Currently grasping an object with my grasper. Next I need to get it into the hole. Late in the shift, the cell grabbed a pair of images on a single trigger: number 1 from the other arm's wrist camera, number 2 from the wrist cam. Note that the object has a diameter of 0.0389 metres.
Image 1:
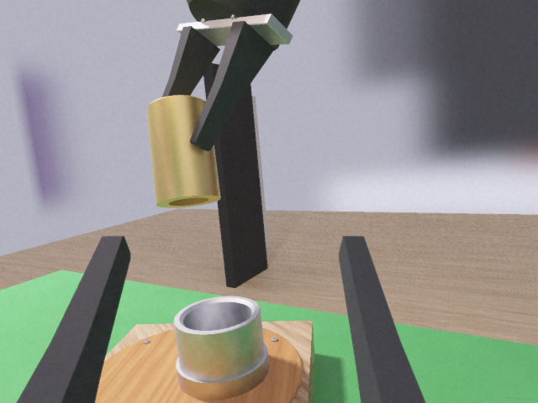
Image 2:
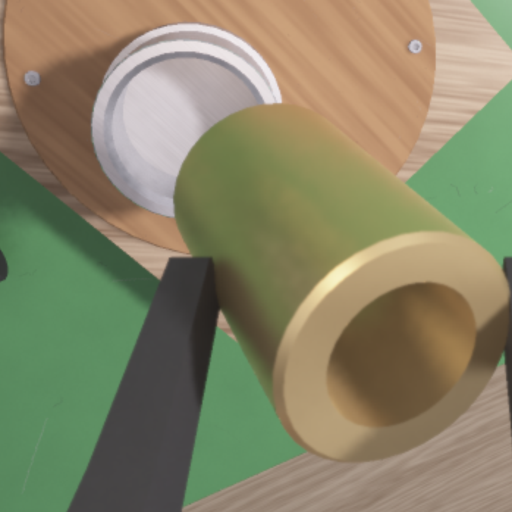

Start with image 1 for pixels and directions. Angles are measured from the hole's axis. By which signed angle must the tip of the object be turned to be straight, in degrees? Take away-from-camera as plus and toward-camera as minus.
+17°

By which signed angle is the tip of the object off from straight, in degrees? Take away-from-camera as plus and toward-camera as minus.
-17°

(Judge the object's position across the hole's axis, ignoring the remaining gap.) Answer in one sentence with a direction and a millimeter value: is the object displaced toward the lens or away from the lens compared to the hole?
It is displaced 16.4 mm away from the lens.

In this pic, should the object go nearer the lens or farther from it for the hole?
Nearer

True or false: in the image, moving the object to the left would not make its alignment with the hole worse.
False

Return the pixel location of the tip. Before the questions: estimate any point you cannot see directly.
[189, 201]

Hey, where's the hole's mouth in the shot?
[217, 312]

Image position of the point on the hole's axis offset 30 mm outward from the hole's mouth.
[212, 264]

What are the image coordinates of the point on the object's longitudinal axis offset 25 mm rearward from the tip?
[184, 162]

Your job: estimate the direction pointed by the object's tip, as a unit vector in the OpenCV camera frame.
[0.14, 0.98, -0.15]

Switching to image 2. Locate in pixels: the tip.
[269, 193]

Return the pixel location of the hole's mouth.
[189, 132]

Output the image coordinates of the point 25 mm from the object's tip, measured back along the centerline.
[313, 246]

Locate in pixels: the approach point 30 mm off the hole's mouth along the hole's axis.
[183, 157]

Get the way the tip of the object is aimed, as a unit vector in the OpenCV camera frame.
[-0.48, -0.38, 0.79]

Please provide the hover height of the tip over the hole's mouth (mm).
66.6

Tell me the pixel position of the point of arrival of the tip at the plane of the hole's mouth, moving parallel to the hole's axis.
[257, 128]

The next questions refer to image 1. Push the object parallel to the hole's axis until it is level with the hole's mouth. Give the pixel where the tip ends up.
[201, 304]

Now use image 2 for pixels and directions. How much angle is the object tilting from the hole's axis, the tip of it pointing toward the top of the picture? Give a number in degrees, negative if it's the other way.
8

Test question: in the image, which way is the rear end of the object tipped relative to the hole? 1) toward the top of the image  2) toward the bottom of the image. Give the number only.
2
